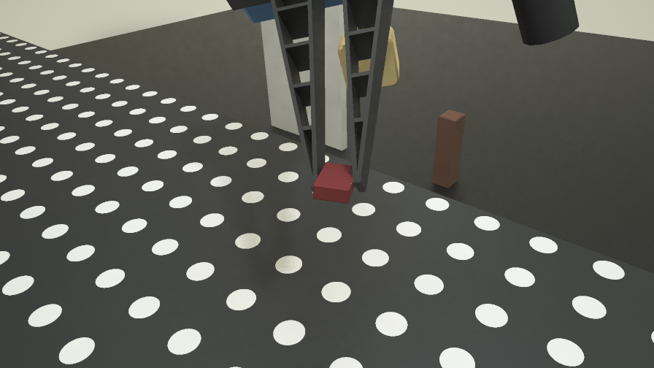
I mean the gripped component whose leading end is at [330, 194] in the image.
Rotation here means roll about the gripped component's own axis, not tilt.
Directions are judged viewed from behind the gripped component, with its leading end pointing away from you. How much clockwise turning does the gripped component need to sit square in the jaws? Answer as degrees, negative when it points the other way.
16
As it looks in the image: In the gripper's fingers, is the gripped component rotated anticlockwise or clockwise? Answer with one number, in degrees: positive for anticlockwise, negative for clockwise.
-16
